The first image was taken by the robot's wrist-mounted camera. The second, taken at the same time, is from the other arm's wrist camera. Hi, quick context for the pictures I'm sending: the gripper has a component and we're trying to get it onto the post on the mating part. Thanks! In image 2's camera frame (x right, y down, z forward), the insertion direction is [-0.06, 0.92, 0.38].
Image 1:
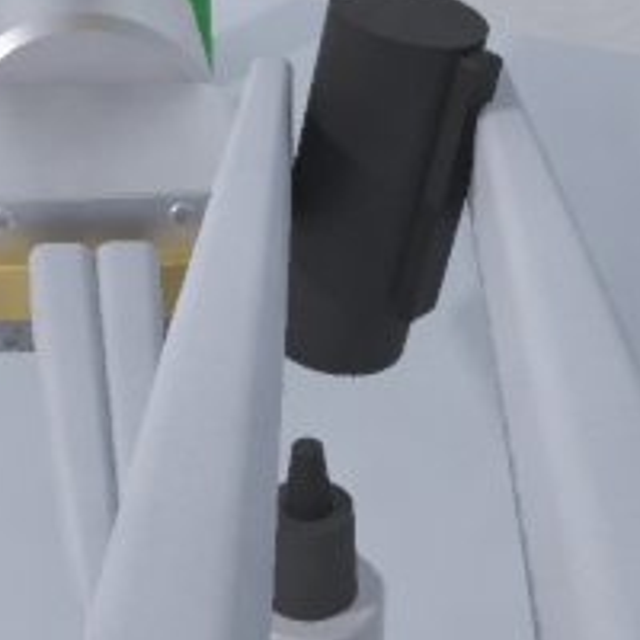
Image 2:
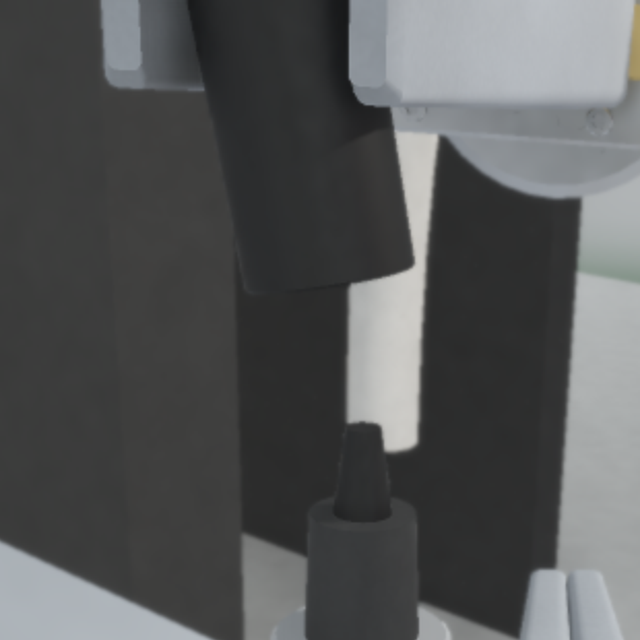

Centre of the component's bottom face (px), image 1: [332, 333]
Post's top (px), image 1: [307, 446]
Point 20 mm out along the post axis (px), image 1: [306, 312]
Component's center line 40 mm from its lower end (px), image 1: [405, 31]
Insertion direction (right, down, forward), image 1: [0.00, 0.93, 0.36]
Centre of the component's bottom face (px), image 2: [331, 278]
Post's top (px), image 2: [363, 426]
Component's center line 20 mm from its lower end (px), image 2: [293, 72]
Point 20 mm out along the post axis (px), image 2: [365, 238]
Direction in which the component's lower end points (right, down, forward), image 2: [0.13, 0.94, 0.32]
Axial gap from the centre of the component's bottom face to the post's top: 15.9 mm
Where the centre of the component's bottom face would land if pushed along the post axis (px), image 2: [331, 427]
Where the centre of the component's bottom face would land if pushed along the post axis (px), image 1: [332, 438]
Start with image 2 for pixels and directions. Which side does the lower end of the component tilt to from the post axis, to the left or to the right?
Right
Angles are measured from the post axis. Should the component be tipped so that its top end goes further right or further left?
right
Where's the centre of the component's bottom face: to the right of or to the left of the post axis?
Left
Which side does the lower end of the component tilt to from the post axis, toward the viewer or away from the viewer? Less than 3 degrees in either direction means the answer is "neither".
Toward
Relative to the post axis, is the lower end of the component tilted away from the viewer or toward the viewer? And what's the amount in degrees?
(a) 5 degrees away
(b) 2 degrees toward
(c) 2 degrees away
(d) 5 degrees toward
d
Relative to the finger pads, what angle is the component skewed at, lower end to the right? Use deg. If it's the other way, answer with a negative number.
+11
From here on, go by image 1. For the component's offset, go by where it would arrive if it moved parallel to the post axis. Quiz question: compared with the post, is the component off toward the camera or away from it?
Away from it
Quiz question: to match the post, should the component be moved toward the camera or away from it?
Toward it
